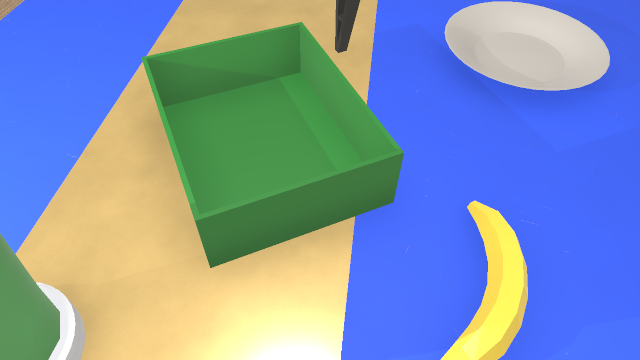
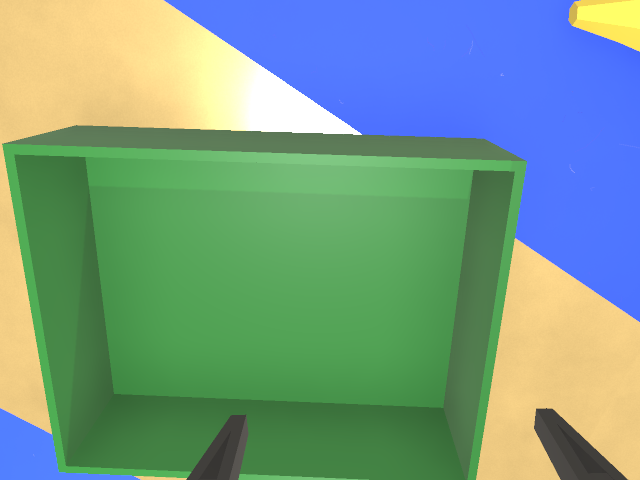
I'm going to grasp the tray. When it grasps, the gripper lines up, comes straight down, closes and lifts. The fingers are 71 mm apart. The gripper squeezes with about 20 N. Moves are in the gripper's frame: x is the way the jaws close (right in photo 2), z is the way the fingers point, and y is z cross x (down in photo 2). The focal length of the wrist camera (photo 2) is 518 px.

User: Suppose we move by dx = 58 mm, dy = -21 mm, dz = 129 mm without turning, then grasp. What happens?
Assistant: It's held firmly, and lifts cleanly.
